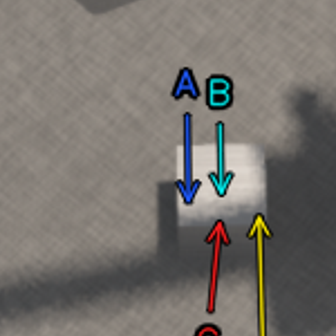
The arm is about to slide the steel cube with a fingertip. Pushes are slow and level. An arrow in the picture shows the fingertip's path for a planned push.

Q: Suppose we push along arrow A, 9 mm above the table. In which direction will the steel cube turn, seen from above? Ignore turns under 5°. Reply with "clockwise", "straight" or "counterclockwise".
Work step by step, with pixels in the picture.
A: The push goes from [187, 115] to [188, 200].
In the picture, it goes mostly down.
The center of mass is at [221, 201]. Projected to the push's height, it's at [221, 208].
The push's line passes left of the center of mass.
Pushing down, left of the center of mass, turns it counterclockwise.
Answer: counterclockwise
